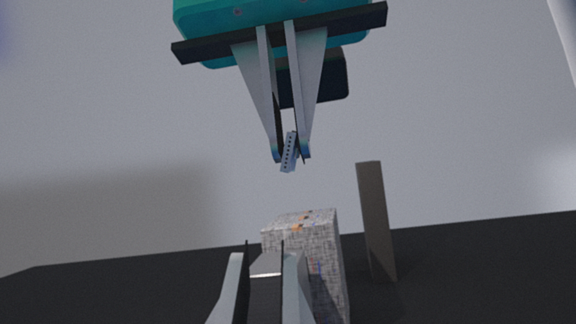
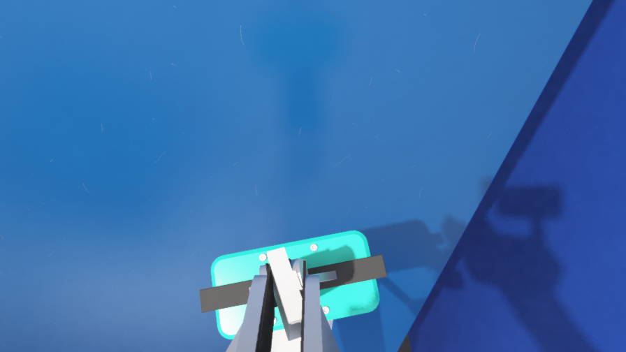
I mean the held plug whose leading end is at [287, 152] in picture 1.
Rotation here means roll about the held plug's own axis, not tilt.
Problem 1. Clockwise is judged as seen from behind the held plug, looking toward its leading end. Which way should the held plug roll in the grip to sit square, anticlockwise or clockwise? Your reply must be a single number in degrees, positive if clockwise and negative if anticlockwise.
+20
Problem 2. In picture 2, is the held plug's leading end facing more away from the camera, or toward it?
Away
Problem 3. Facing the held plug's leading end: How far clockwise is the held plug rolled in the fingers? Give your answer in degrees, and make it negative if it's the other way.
+20
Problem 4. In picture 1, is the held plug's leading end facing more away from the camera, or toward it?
Toward
